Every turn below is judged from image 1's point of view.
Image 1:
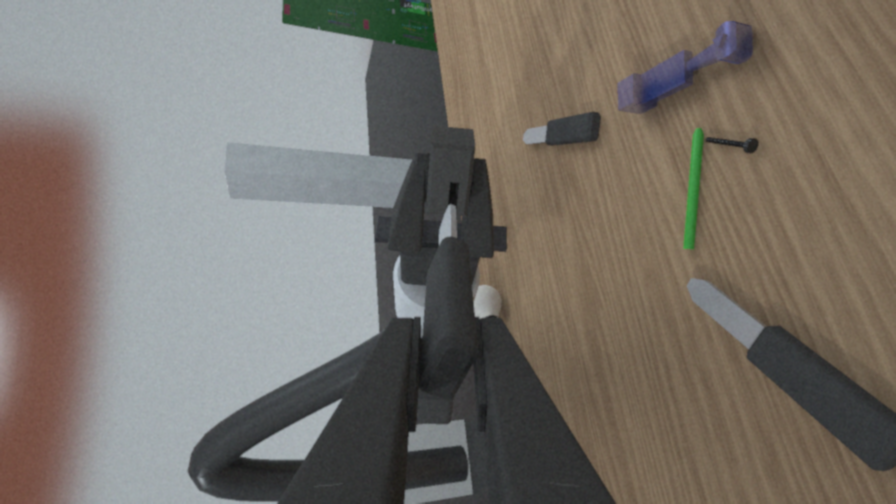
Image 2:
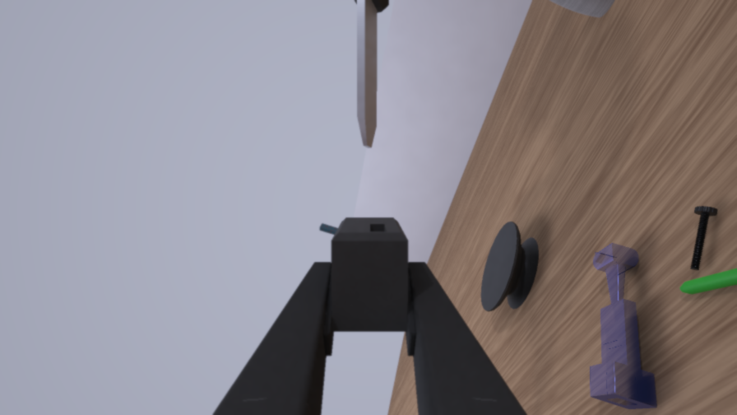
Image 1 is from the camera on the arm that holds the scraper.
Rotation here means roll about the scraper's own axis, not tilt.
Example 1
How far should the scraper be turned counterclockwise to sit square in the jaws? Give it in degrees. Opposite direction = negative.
22
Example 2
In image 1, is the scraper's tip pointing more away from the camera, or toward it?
Away
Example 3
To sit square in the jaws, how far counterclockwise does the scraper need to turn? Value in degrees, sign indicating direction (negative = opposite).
22
